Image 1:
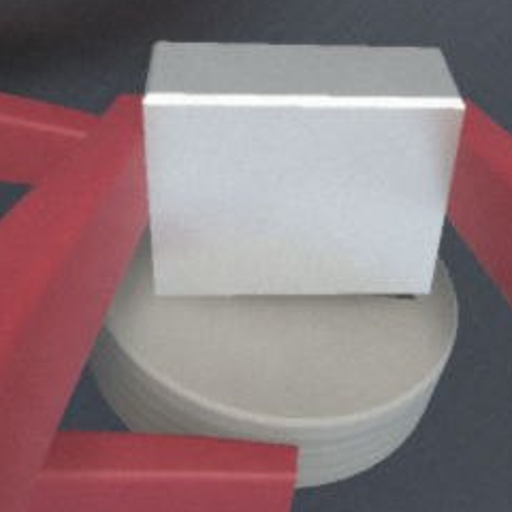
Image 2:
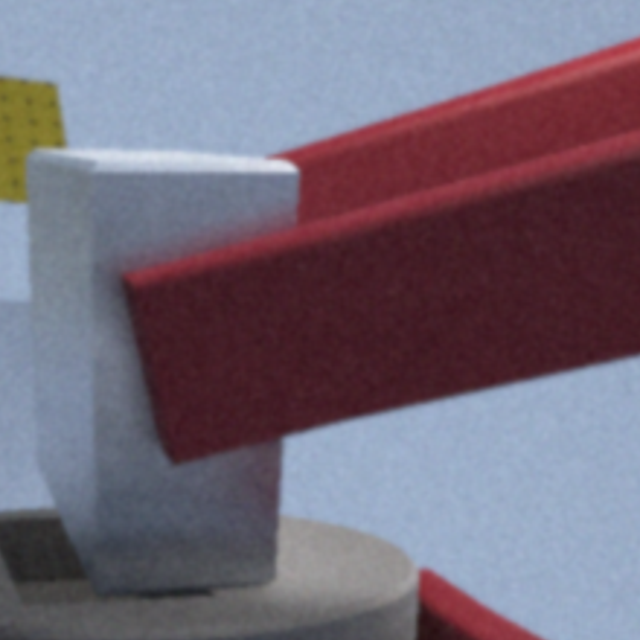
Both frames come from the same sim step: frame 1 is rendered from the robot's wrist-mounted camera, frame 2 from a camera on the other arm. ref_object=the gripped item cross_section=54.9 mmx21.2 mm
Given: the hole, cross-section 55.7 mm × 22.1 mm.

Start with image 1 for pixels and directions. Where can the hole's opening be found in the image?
[286, 251]

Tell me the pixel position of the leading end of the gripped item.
[291, 261]

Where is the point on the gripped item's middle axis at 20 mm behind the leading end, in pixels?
[296, 186]

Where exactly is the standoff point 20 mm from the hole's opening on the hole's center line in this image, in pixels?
[305, 181]

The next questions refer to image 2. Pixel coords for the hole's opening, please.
[82, 551]

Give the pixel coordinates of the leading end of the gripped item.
[137, 519]

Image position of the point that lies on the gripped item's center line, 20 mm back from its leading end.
[138, 372]

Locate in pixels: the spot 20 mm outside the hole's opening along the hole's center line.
[79, 402]

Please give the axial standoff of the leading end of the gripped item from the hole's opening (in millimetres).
4.2

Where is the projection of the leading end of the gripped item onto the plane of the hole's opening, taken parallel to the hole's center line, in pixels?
[137, 549]

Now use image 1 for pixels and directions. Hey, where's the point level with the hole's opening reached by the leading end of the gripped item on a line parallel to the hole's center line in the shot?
[287, 276]

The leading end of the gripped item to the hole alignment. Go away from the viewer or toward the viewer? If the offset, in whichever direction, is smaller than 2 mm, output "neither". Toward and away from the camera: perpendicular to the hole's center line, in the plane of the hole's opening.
Away

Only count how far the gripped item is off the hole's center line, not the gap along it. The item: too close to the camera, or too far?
Too close

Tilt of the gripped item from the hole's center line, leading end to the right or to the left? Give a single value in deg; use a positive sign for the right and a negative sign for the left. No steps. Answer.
+9

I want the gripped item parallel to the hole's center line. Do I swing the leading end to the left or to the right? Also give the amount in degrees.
9 deg left
